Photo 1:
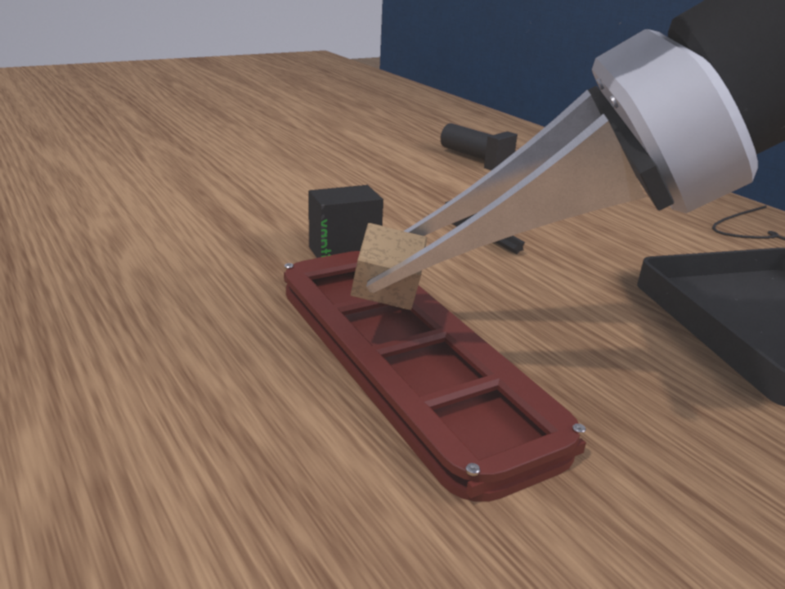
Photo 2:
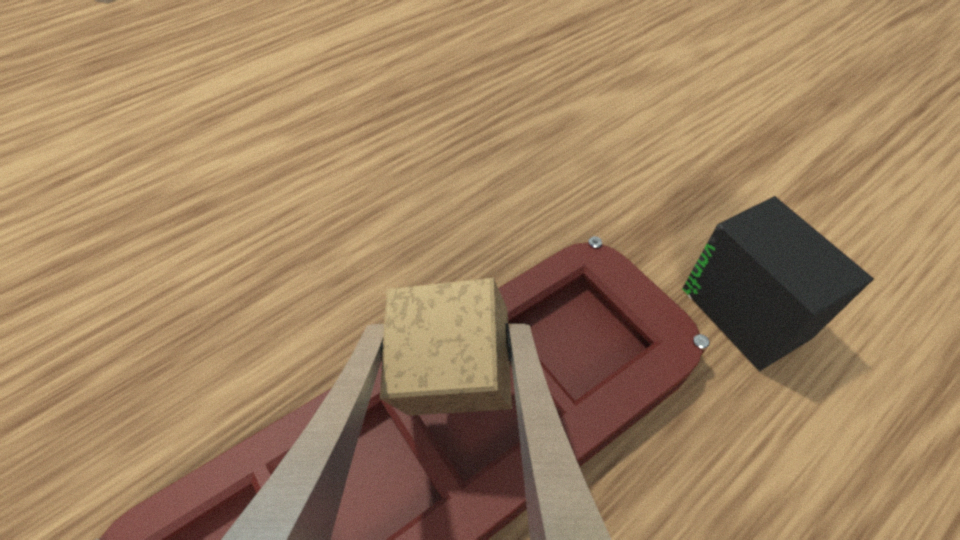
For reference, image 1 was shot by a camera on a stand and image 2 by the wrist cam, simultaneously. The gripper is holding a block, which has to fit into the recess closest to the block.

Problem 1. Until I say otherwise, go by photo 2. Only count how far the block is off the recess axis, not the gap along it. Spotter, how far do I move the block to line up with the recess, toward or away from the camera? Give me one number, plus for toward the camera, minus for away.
+2.4 mm
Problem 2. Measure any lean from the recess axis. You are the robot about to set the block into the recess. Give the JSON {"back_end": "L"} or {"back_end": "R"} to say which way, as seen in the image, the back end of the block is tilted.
{"back_end": "L"}
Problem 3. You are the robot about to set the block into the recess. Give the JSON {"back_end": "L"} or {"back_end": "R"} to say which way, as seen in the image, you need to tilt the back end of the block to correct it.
{"back_end": "R"}
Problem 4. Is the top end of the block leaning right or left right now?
Left
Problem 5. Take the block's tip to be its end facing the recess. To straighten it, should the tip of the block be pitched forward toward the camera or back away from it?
The tip should be pitched forward toward the camera.
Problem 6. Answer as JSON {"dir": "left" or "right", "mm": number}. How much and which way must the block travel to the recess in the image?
{"dir": "right", "mm": 5.4}
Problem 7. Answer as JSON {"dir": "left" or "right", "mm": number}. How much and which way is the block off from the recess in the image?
{"dir": "left", "mm": 5.4}
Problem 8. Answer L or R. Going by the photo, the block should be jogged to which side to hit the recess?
R
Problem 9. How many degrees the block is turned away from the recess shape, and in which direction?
35° clockwise
